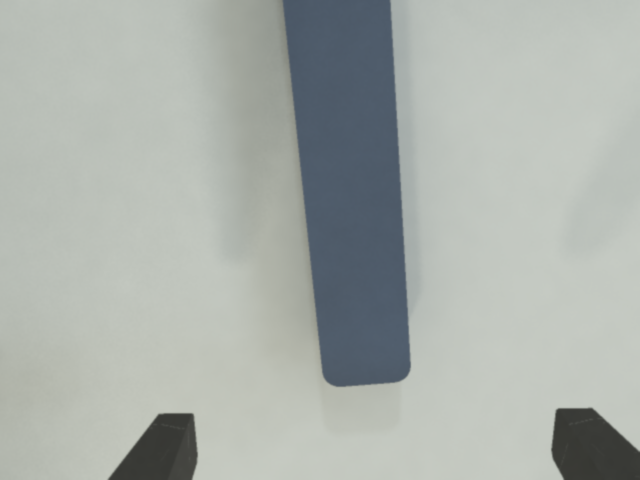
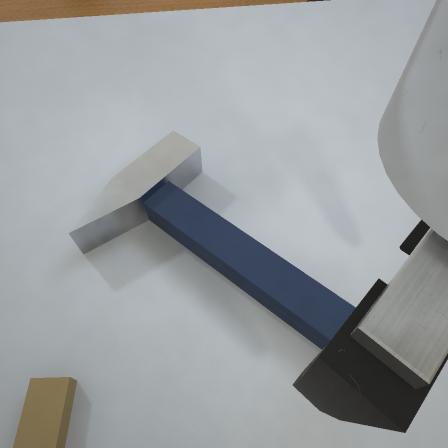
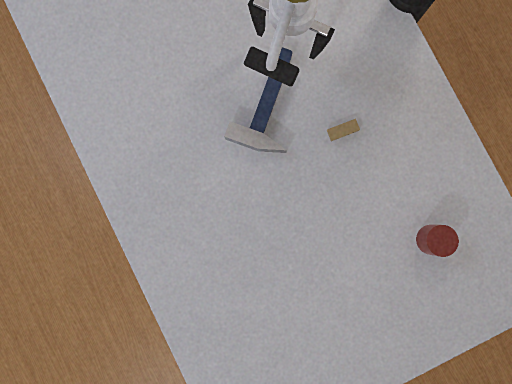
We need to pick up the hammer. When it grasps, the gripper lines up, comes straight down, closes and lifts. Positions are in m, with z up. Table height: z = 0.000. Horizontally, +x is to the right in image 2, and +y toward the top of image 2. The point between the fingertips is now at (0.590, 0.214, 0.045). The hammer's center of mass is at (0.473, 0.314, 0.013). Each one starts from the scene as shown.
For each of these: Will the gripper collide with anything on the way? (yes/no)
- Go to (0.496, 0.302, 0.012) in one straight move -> no
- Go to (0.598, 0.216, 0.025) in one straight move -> no
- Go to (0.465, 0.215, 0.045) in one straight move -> no
